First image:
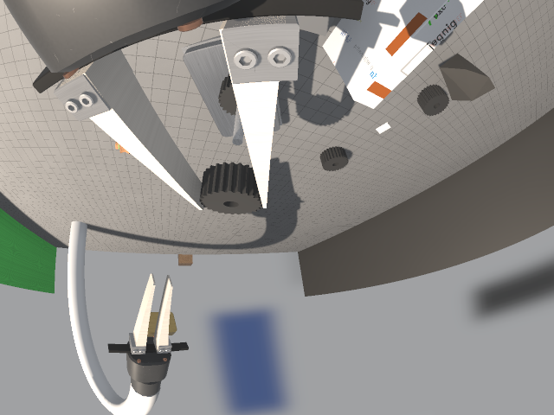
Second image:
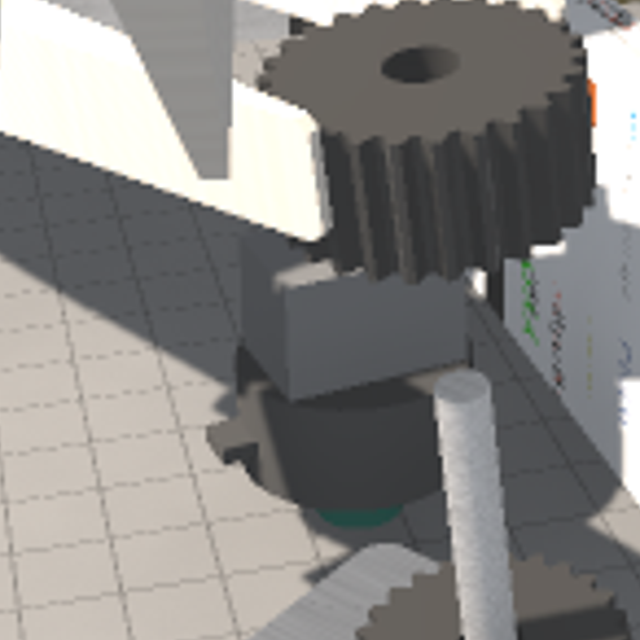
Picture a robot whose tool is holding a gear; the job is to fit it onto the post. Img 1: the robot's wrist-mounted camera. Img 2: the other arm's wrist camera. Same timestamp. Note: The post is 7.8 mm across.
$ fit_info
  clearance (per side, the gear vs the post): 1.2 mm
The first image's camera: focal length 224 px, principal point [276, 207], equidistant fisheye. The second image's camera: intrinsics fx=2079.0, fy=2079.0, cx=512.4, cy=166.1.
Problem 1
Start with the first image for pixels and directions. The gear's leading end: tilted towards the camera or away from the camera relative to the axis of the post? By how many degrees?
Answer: 0°

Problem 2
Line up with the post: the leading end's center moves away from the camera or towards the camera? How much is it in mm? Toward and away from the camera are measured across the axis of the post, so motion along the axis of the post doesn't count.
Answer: Towards, 1 mm
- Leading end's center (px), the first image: [233, 178]
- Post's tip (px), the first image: [237, 142]
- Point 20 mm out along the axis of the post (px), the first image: [235, 164]
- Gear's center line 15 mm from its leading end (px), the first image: [231, 198]
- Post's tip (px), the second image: [461, 386]
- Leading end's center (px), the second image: [436, 197]
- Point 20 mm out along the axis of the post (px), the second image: [447, 263]
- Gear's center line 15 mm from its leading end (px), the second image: [424, 95]
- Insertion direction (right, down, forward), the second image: [0.08, 0.87, 0.48]
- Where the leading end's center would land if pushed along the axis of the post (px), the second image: [458, 390]
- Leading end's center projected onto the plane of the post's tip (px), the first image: [236, 142]
